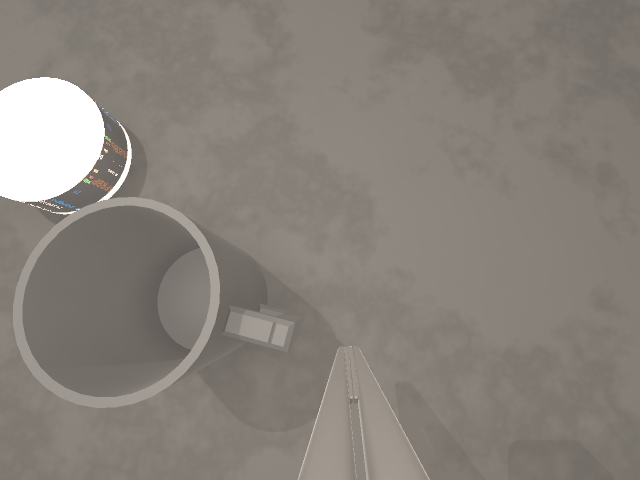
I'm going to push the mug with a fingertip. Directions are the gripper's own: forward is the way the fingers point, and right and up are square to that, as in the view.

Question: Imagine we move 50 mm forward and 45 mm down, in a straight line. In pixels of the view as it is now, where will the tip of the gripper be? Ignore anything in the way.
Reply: (340, 332)

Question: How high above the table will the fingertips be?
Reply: 8 mm

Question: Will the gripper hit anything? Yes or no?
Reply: No

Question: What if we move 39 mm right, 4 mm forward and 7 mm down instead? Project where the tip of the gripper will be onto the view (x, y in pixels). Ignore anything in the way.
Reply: (432, 350)

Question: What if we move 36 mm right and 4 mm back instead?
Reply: (435, 355)

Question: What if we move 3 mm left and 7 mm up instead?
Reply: (341, 338)

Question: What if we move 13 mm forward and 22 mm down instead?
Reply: (345, 356)

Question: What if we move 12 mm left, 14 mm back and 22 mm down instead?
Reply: (322, 409)

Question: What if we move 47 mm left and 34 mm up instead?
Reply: (226, 291)

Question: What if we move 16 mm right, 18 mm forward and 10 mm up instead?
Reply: (380, 301)

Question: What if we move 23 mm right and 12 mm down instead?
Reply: (397, 365)
